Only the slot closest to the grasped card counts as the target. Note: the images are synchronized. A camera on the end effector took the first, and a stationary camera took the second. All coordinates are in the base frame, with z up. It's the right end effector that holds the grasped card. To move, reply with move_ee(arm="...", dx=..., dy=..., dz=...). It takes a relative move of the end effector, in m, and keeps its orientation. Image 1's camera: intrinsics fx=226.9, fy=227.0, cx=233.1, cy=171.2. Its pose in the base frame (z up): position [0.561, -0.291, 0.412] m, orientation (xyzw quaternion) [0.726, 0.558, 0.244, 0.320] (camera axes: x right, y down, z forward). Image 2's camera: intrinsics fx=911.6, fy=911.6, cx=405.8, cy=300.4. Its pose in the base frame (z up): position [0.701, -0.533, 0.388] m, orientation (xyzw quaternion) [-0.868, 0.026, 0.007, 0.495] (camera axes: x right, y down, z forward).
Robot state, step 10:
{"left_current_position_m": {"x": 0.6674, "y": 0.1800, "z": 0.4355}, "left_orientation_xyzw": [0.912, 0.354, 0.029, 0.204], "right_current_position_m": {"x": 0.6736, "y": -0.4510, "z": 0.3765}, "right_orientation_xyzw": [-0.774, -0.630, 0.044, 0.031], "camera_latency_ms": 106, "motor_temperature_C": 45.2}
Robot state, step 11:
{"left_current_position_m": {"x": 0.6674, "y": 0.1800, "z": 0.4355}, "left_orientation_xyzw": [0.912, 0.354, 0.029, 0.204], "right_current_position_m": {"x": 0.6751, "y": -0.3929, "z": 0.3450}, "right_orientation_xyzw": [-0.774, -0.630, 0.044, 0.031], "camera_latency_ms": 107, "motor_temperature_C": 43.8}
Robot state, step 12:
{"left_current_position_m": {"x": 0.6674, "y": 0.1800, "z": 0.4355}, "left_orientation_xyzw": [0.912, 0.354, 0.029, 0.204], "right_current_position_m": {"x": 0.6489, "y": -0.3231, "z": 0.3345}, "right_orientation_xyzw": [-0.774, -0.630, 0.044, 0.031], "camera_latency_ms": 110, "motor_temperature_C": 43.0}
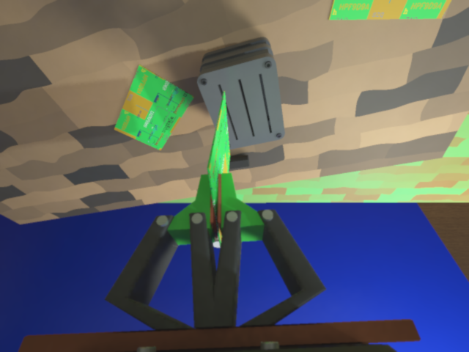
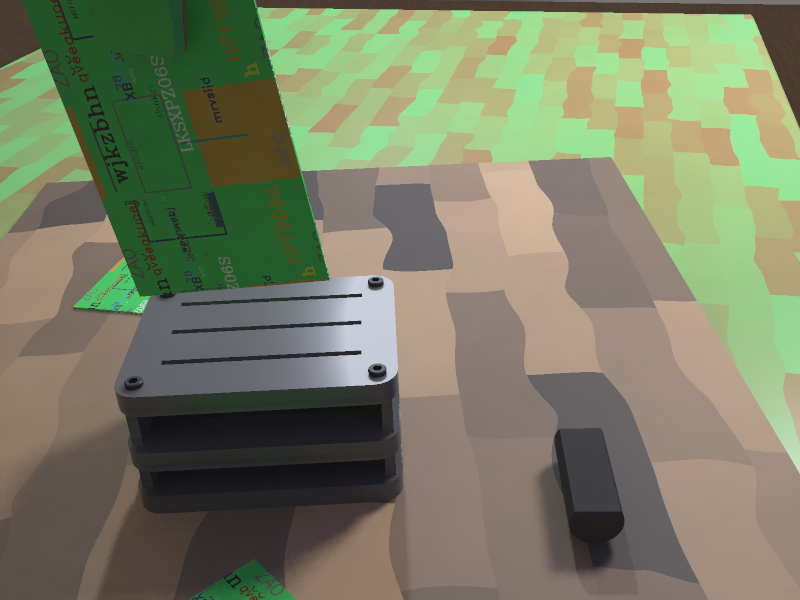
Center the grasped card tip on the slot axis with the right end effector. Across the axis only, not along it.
move_ee(arm="right", dx=0.0049, dy=-0.0003, dz=0.0000)
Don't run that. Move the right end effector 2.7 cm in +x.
move_ee(arm="right", dx=0.0270, dy=0.0000, dz=0.0000)
